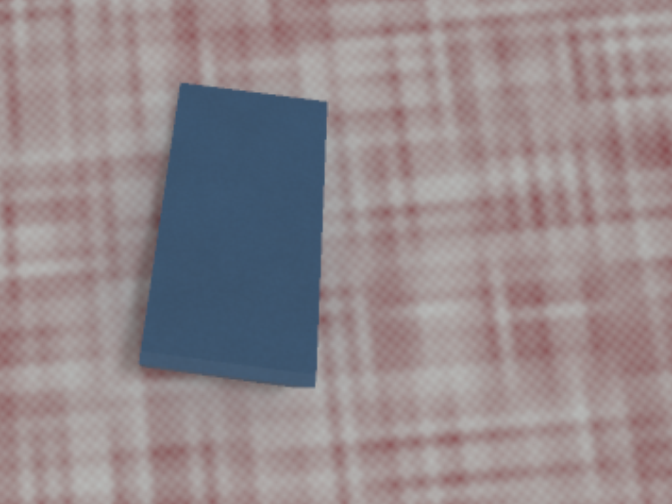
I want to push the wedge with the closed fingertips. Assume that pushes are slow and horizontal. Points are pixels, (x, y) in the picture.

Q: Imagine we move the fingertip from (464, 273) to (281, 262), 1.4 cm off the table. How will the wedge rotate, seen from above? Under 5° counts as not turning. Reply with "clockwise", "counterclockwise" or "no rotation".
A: no rotation
